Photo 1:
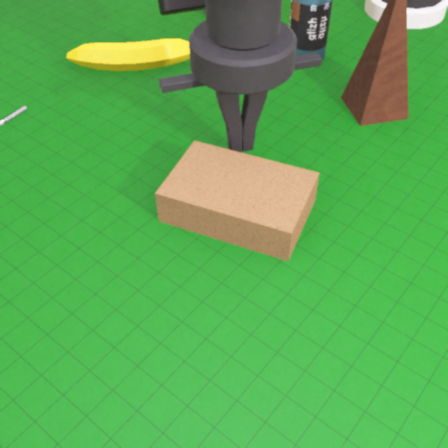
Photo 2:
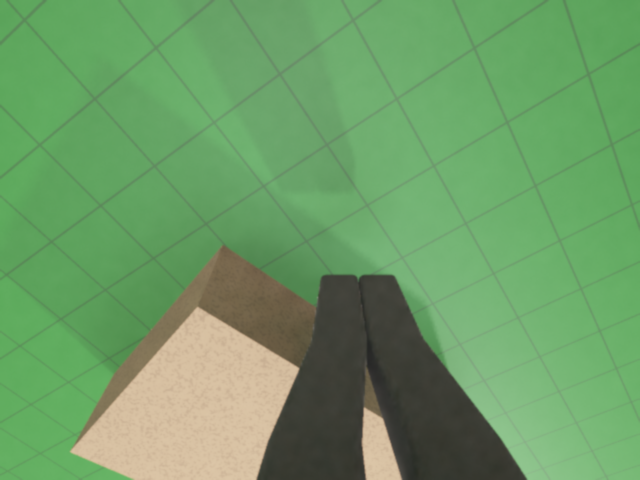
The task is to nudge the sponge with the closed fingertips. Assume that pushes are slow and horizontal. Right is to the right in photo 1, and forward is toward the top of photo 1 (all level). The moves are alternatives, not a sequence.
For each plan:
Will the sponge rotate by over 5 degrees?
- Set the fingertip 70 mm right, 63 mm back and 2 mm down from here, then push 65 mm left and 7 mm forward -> No.
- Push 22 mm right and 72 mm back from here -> Yes.
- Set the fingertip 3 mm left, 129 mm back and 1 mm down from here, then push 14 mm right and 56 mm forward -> Yes.
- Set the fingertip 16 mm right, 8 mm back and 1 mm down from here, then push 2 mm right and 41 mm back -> Yes.
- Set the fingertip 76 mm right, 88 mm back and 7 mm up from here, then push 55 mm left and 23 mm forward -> No.
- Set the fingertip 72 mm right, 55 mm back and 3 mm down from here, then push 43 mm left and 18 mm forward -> Yes.
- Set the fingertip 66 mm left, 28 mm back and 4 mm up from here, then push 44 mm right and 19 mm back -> No.
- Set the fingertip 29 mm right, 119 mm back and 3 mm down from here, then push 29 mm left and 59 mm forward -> Yes.
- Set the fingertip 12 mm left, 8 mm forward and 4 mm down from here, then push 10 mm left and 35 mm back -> Yes.
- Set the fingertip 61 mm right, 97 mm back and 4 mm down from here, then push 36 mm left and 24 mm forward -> No.
